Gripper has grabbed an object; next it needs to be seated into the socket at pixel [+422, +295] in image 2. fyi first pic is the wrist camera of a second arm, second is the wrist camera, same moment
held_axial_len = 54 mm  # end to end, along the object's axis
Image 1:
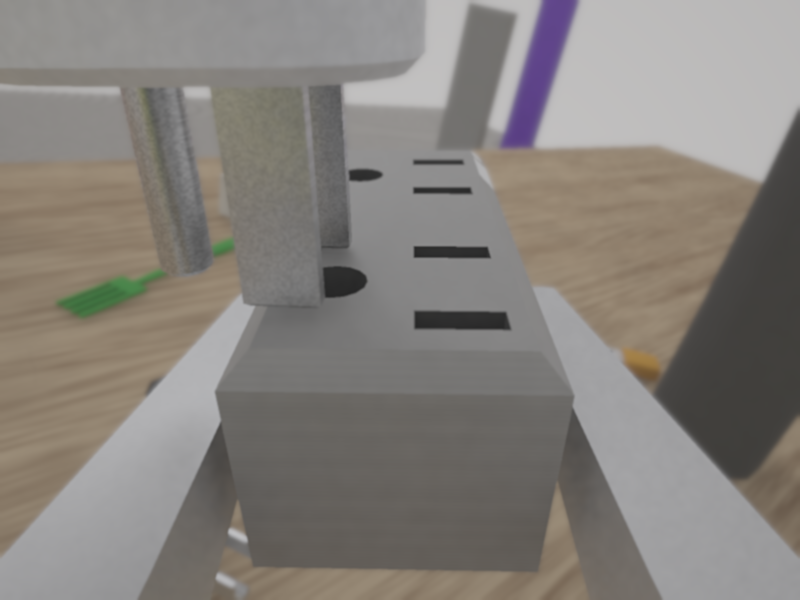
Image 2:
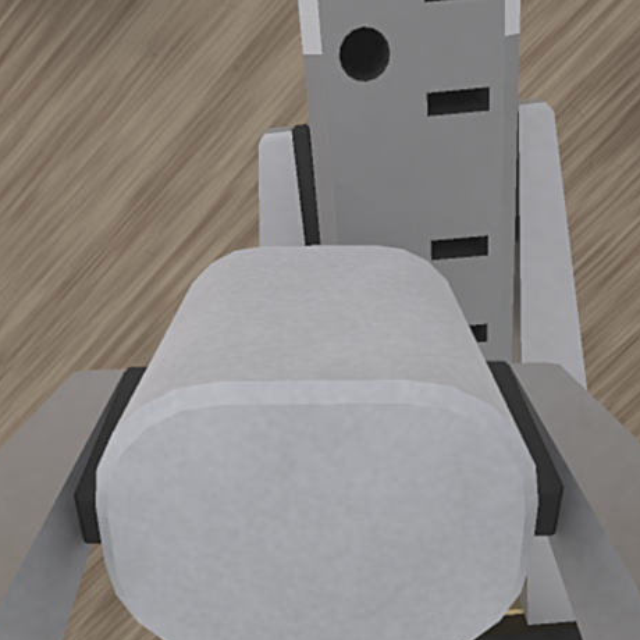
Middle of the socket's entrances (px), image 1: (399, 281)
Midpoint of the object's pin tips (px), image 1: (249, 270)
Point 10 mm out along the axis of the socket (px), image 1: (398, 173)
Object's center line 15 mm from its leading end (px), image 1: (224, 97)
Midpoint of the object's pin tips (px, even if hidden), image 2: (321, 299)
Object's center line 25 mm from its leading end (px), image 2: (319, 375)
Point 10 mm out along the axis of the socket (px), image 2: (432, 325)
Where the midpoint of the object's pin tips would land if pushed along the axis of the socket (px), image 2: (321, 297)
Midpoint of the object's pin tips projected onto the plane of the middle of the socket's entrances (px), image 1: (250, 275)
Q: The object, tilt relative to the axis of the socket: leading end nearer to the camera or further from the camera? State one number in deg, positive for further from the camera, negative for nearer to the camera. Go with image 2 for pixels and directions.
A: +3
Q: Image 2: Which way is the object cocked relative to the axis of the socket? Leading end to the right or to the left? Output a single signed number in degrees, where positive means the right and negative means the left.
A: 0
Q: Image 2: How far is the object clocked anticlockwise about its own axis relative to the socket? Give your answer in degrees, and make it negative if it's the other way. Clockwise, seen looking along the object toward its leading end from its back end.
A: -4
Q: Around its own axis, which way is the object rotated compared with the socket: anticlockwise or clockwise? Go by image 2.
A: Clockwise
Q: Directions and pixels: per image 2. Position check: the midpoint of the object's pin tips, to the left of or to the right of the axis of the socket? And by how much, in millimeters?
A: 14 mm left
